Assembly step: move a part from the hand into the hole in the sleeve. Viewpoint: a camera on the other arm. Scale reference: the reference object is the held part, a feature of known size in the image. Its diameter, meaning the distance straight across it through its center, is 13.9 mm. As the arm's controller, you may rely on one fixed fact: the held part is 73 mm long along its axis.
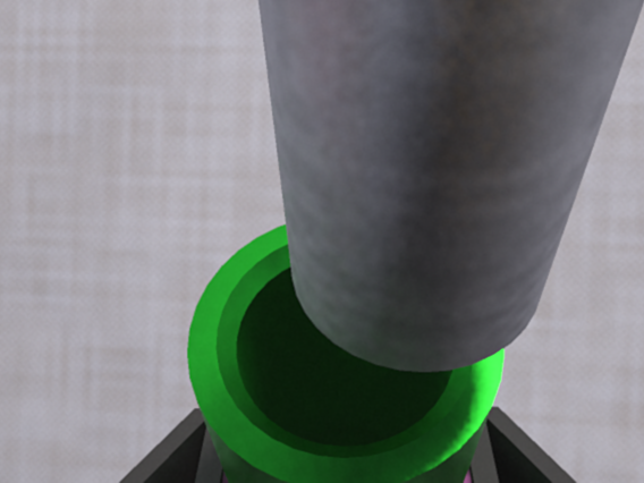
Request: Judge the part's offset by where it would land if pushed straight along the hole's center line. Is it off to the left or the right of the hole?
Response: right

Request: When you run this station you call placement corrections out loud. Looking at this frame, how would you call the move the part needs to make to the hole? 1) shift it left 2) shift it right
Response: 1

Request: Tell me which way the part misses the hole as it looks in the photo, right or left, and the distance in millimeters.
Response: Right, 4.0 millimeters
